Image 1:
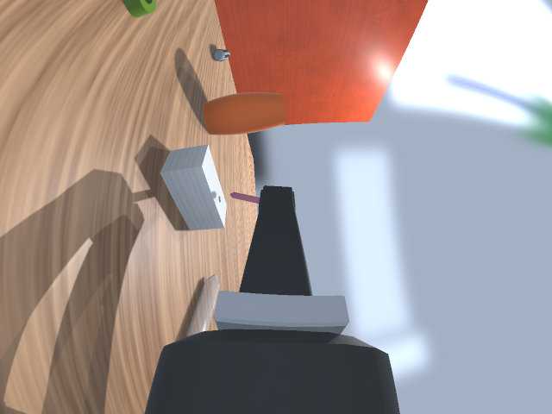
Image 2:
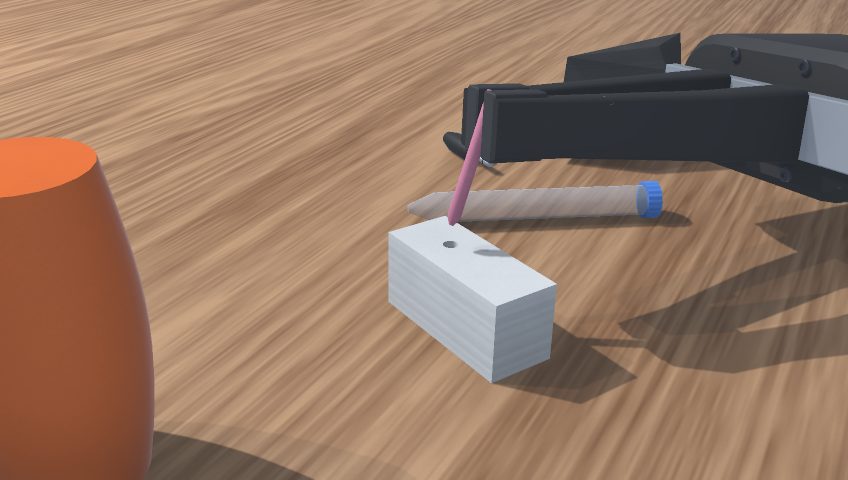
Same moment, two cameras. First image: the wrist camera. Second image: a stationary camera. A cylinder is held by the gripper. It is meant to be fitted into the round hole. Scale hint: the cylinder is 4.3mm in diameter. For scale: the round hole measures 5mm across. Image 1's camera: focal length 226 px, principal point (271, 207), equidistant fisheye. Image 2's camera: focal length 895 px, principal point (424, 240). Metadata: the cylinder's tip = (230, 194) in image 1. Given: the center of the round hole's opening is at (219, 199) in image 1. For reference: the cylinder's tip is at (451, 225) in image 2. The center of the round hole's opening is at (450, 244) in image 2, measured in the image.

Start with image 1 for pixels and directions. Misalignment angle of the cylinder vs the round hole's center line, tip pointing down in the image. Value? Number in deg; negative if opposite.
-16
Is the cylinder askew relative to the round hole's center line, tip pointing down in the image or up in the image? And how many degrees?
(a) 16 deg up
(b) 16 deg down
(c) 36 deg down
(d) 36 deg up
a
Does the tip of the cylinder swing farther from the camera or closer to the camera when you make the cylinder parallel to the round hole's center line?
closer
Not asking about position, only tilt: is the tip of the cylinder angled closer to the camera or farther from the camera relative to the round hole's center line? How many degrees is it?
farther, 14 deg
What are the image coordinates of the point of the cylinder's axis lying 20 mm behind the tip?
(257, 200)
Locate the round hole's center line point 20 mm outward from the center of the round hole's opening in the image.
(247, 196)
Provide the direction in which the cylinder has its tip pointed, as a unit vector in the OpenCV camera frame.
[-0.95, -0.21, 0.23]
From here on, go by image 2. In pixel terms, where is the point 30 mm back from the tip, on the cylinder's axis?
(480, 134)
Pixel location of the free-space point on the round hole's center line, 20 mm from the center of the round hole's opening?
(452, 187)
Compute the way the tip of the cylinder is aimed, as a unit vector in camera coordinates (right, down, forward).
[-0.29, 0.93, 0.20]
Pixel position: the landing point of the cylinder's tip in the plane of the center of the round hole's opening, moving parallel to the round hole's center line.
(450, 248)
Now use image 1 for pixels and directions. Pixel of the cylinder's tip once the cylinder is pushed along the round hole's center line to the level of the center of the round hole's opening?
(219, 195)
